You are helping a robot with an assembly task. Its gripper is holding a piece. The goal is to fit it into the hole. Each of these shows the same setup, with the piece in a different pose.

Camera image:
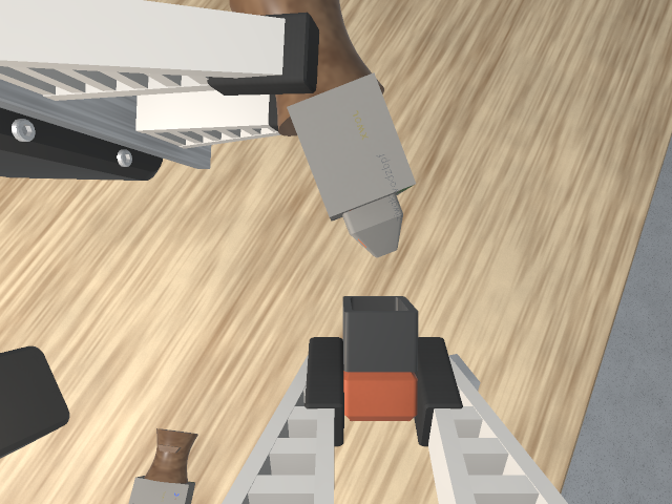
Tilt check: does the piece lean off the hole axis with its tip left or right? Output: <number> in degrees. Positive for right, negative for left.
+21
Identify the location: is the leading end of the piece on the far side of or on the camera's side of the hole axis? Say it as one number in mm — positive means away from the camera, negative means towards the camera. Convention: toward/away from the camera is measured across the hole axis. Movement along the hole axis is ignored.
0
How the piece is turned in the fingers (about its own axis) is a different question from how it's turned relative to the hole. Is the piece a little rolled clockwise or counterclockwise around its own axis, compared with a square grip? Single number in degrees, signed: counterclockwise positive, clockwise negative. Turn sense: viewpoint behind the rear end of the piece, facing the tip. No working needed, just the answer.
+12

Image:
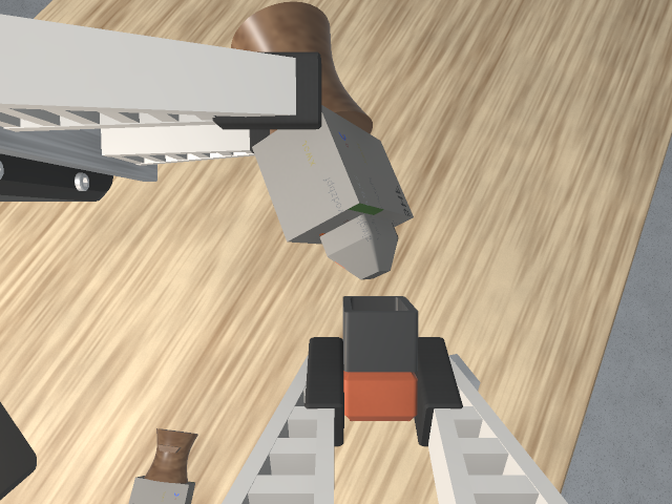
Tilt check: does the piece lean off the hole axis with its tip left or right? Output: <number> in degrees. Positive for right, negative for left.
+22
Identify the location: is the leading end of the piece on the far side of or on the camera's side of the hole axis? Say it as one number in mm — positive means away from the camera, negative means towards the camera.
-2
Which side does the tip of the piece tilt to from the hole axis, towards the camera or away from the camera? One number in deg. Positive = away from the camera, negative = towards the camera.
-14
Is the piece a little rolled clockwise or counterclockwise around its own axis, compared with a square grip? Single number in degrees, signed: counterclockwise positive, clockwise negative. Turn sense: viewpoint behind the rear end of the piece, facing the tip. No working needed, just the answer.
-23

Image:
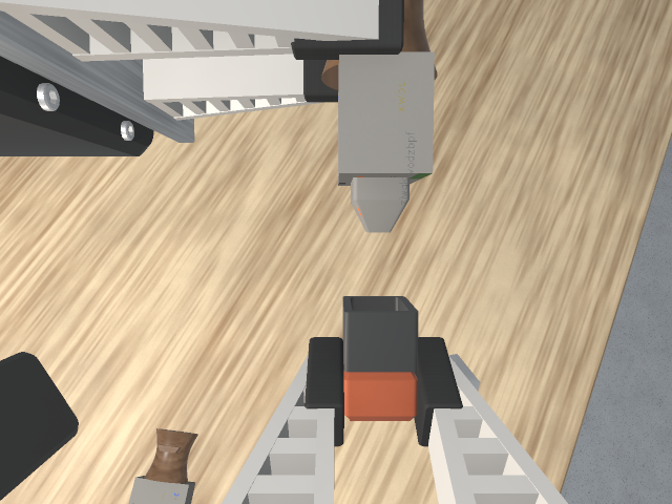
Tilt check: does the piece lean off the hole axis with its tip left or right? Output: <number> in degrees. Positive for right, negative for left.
0
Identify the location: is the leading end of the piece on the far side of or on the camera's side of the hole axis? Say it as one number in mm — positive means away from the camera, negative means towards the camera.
0
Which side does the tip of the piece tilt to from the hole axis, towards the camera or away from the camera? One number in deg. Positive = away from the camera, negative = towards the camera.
0
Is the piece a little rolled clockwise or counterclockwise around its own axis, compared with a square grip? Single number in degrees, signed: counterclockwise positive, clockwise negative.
0

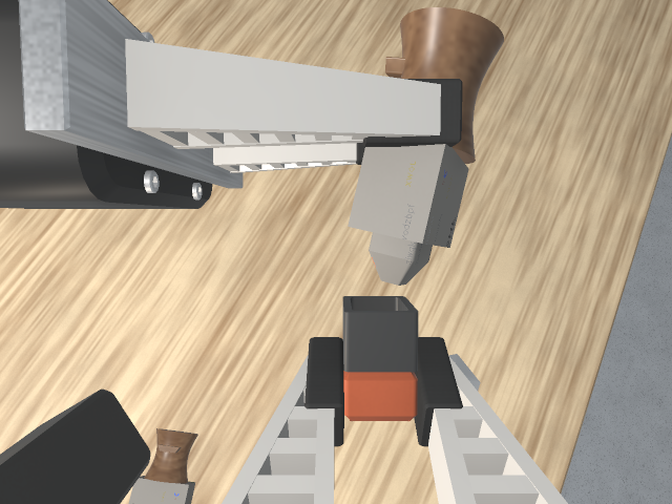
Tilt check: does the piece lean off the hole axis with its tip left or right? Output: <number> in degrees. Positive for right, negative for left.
-12
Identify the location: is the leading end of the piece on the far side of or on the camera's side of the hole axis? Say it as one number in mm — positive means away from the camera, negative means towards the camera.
+14
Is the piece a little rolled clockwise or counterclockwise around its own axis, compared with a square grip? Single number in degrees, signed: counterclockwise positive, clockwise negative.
-24

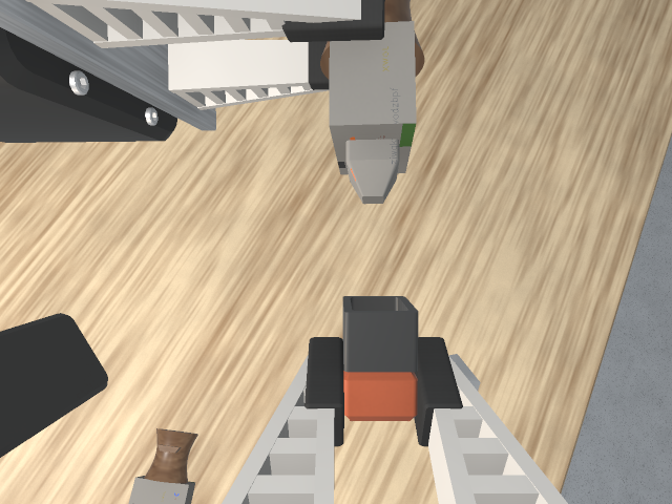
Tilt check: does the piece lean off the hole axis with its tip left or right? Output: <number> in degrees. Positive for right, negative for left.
+1
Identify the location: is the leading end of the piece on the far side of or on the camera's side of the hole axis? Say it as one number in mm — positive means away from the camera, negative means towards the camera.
+5
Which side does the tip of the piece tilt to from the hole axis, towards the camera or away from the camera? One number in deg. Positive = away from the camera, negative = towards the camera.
-12
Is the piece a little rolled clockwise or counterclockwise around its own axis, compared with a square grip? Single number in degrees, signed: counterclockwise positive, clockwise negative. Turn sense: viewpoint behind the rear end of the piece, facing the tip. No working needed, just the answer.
0

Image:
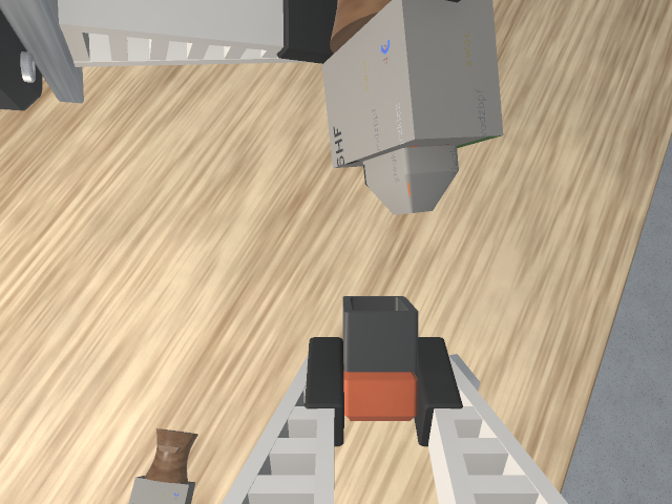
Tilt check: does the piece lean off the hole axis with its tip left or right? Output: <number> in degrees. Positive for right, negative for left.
+6
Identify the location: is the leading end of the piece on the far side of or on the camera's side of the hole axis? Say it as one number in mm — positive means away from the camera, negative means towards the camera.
-12
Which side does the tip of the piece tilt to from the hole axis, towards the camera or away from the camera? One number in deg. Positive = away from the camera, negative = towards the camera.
+1
